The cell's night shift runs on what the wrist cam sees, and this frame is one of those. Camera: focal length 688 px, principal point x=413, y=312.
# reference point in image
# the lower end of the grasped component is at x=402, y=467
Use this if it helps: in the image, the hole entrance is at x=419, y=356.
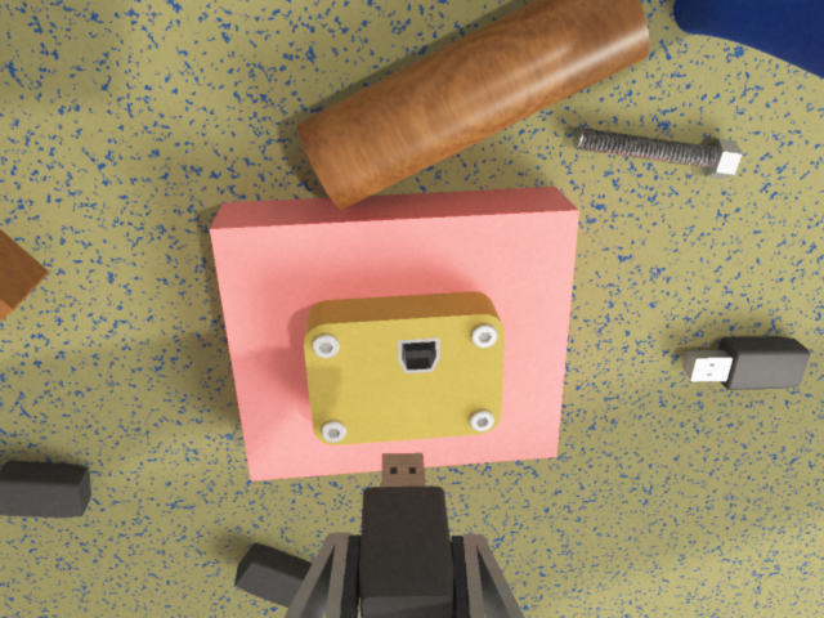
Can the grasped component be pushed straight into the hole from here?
No. Tilt the grasped component's rear end 3° right and 3° away from the camera, pivoting on its leading end. Twist it 2° counterclockwise, as seen from its rear end. Shift the grasped component 8 mm right and 2 mm away from the camera. Then guide it straight in.
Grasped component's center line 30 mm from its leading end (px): x=406, y=586
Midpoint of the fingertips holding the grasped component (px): x=405, y=552
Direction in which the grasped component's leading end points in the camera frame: [-0.03, -0.42, 0.91]
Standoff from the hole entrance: 44 mm
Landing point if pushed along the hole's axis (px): x=388, y=355
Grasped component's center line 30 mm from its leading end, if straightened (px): x=417, y=591
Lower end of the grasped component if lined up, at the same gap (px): x=441, y=467
